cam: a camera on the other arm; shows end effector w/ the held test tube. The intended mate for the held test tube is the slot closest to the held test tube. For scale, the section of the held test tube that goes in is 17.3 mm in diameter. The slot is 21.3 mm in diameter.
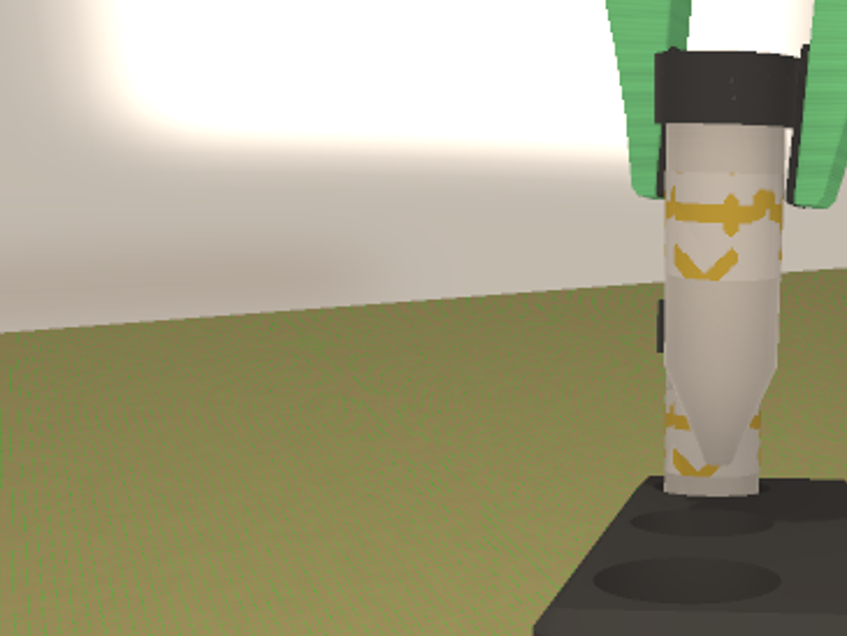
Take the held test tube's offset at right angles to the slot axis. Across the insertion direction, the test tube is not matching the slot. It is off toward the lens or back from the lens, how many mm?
Back from the lens, 9.6 mm.
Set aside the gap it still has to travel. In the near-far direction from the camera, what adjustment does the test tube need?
Move it nearer the camera.
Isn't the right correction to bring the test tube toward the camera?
Yes
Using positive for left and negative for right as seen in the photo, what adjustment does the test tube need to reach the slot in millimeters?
+2.2 mm
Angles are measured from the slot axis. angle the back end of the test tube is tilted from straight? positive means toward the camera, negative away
+10°
